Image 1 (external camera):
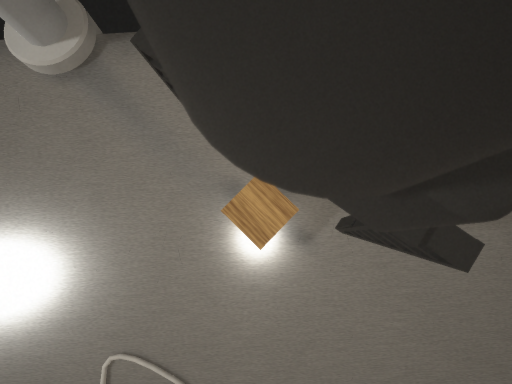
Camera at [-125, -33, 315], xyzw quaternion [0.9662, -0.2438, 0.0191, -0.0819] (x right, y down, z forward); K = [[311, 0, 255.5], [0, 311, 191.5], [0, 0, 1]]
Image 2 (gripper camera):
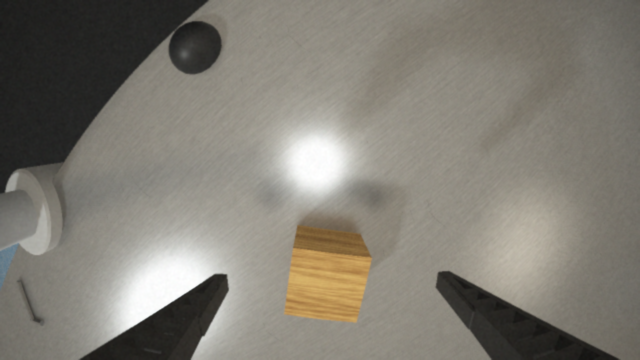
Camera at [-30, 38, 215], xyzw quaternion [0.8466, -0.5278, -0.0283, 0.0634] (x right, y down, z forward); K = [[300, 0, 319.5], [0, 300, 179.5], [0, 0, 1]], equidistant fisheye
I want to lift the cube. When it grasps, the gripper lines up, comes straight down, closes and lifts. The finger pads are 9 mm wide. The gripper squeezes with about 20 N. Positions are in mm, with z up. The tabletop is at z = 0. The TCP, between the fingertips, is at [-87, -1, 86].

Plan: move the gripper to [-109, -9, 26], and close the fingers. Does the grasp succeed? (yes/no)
yes

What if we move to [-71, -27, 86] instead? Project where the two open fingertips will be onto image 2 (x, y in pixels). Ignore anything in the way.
[289, 278] and [487, 268]

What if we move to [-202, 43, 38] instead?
[152, 336] and [277, 351]

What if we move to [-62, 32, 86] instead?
[185, 208] and [408, 210]
